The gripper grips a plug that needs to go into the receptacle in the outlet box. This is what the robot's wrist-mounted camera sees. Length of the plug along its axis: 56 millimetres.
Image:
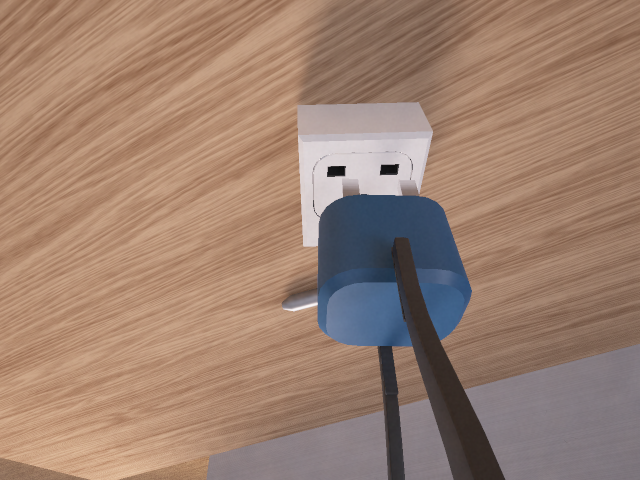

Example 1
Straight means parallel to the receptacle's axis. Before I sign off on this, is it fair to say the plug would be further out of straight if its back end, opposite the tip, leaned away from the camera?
No
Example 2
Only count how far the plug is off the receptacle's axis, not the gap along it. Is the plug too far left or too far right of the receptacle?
right
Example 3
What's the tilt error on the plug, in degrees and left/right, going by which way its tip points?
2.8° right
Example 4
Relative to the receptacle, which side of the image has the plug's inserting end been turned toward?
Right
